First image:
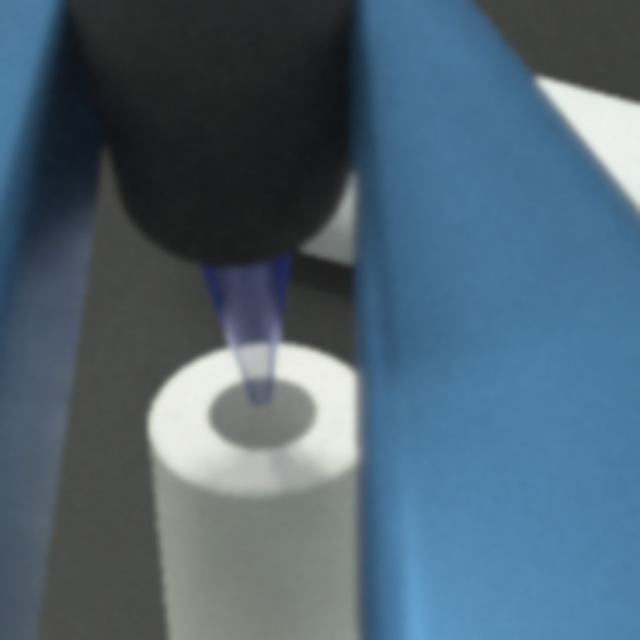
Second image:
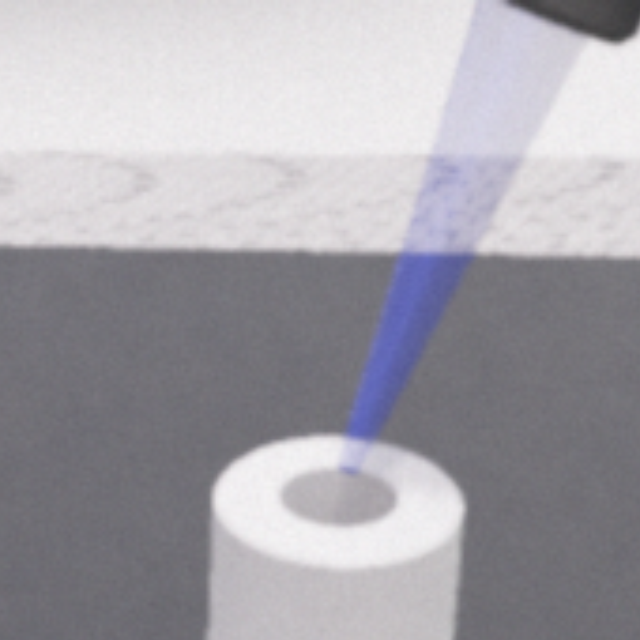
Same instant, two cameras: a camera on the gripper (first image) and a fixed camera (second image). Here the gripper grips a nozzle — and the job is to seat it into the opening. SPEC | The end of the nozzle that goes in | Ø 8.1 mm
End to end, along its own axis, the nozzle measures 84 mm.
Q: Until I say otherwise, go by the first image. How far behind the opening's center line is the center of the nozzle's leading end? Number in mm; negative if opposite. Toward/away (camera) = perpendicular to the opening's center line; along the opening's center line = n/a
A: -0.6
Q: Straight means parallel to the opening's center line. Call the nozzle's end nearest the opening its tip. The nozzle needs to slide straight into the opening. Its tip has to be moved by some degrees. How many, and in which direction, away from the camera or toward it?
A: 26 degrees, toward the camera.
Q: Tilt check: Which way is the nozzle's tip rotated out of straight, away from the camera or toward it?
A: The tip is rotated 26° away from the camera.
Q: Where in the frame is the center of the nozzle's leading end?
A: [260, 397]
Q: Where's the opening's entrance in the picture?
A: [262, 412]
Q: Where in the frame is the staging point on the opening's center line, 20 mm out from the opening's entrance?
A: [251, 198]
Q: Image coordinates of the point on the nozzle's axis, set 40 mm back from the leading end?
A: [228, 115]
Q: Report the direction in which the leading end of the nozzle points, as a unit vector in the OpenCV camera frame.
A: [0.02, 0.55, 0.83]
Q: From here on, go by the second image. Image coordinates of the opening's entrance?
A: [338, 497]
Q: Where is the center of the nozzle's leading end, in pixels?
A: [346, 470]
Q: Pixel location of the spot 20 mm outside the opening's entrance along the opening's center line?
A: [353, 240]
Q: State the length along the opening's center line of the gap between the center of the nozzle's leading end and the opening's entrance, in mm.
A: 2.0 mm
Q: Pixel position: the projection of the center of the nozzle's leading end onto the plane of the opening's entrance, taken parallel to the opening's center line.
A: [345, 494]
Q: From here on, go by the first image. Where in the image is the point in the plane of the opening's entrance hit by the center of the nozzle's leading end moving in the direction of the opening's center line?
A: [261, 417]
